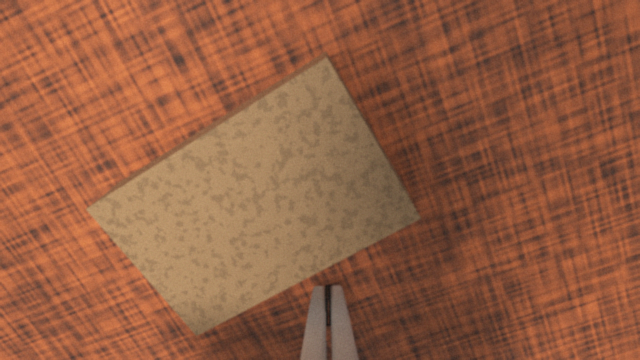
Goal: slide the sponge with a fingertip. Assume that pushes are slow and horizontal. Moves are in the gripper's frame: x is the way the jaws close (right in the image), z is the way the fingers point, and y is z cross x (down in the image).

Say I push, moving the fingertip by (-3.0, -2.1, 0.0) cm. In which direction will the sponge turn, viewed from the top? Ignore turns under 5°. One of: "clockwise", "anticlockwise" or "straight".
clockwise

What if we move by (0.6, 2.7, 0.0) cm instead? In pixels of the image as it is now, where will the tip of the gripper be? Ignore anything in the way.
(341, 346)
